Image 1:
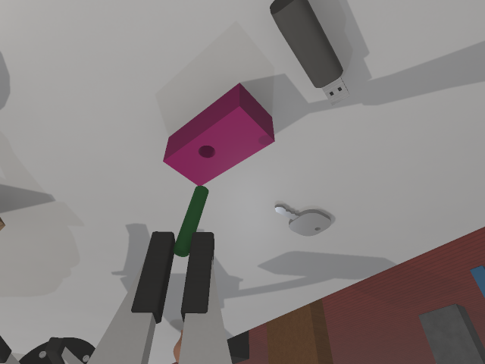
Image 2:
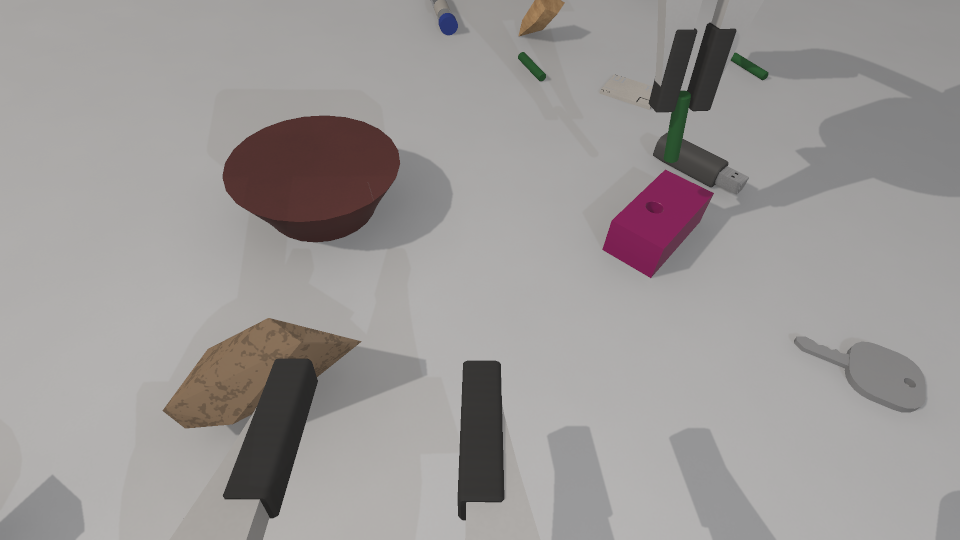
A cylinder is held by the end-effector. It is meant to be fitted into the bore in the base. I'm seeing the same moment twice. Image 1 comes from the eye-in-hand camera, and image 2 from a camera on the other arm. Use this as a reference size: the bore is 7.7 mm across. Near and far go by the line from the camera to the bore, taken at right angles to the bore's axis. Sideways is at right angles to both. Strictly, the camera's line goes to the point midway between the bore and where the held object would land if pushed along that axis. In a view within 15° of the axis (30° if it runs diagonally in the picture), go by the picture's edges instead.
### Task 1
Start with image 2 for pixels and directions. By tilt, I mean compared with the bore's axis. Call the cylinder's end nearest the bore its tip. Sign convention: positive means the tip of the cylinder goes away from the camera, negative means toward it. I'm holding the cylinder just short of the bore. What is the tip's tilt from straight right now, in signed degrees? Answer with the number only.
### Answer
6
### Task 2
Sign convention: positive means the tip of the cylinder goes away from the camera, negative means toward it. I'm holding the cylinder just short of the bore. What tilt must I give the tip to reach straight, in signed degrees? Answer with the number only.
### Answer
-6
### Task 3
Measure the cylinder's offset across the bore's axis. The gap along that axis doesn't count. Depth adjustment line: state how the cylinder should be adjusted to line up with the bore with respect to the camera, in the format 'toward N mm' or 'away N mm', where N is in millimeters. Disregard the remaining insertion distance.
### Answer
toward 1 mm
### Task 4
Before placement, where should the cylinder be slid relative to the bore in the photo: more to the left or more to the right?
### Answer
It should be slid more to the right.
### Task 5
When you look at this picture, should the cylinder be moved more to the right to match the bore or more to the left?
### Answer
right
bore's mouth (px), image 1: x=207, y=151
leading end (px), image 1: x=202, y=189
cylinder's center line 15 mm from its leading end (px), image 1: x=191, y=219
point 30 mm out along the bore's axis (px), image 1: x=201, y=203
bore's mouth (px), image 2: x=654, y=207
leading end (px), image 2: x=670, y=159
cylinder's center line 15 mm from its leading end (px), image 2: x=676, y=127
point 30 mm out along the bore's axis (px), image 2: x=677, y=148
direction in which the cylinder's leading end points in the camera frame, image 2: [0.12, 0.64, 0.76]
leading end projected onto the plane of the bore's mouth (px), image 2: x=653, y=204
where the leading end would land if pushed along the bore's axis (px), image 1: x=206, y=149
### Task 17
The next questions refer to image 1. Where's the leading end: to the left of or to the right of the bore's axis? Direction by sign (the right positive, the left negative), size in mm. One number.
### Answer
0
